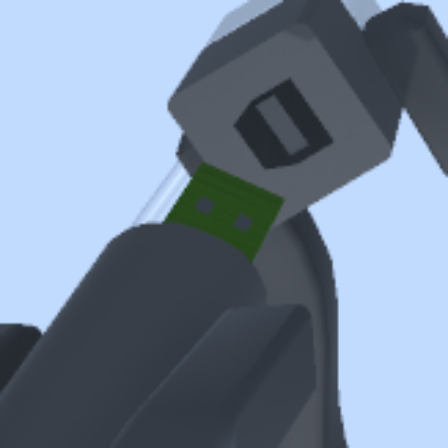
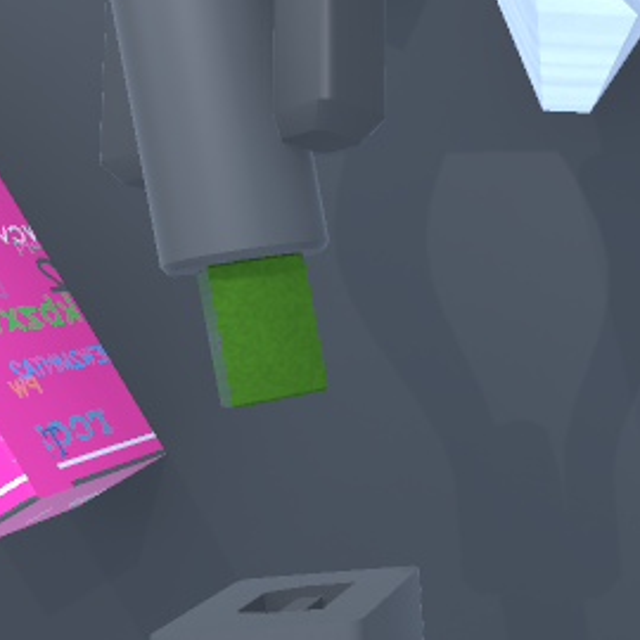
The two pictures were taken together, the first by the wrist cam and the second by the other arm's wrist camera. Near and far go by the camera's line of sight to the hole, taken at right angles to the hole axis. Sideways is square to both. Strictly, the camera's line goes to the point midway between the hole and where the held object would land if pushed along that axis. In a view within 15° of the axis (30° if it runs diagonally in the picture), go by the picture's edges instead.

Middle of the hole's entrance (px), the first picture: [280, 128]
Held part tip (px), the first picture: [229, 211]
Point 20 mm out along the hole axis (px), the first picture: [235, 229]
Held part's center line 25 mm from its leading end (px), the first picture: [116, 404]
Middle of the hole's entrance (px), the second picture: [295, 598]
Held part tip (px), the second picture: [273, 399]
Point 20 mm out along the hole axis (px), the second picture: [279, 365]
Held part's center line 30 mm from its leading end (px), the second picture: [209, 56]
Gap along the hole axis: 17.1 mm
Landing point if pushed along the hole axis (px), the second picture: [287, 597]
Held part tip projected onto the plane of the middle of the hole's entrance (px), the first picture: [268, 128]

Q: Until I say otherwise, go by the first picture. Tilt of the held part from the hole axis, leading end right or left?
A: Right

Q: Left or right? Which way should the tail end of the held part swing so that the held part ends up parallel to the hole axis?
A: Right

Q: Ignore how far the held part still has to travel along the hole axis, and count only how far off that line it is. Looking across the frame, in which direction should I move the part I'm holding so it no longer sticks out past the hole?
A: To the right.

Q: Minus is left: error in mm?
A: -1.2 mm

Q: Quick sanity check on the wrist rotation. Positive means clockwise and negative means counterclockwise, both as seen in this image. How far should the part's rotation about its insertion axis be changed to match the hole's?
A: 33°

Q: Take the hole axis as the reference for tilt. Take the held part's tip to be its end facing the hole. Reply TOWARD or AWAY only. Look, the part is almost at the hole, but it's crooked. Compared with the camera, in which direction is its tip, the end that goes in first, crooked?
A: TOWARD

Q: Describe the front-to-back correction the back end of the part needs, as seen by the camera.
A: Leaning toward the camera
